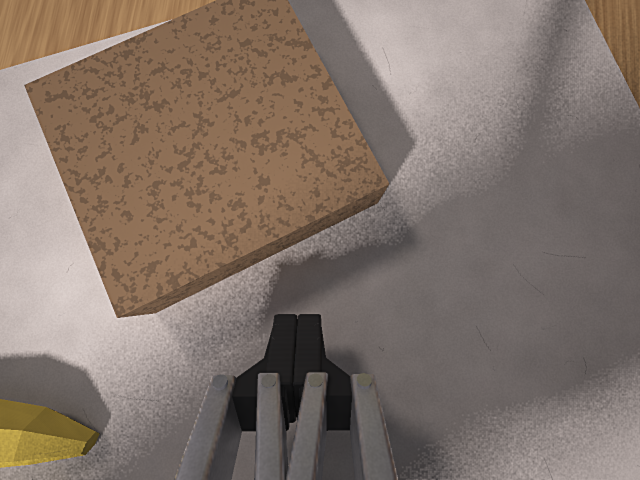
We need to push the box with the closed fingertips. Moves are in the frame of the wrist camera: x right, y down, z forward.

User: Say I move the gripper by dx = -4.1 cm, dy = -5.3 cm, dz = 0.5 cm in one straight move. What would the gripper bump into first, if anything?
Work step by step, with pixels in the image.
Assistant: Path of the gripper's tip: (299, 334) to (199, 203)
Height above the table: 1.6 cm to 2.0 cm
After 2.5 cm, a finger hits the box at (235, 261).
Answer: The box
